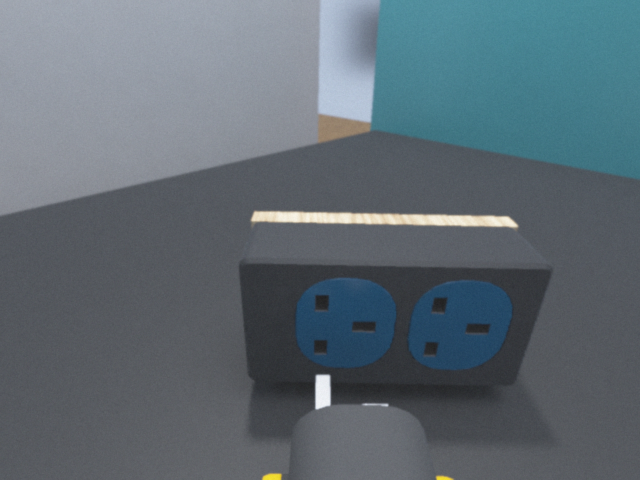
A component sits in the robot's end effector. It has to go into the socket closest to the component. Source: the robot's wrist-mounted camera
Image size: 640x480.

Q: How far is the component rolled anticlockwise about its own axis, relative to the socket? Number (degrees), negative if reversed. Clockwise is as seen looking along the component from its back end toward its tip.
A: 0

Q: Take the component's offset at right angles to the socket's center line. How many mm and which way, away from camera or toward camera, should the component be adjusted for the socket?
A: 4.2 mm toward the camera.

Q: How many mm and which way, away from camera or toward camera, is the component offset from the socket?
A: 4.2 mm away from the camera.
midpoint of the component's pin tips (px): (351,407)
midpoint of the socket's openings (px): (345,326)
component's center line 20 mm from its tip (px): (356,467)
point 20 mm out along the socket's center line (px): (348,363)
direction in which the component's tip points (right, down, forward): [0.00, -0.45, 0.89]
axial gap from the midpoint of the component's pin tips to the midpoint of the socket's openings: 34.9 mm
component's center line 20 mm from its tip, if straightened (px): (356,467)
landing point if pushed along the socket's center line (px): (345,334)
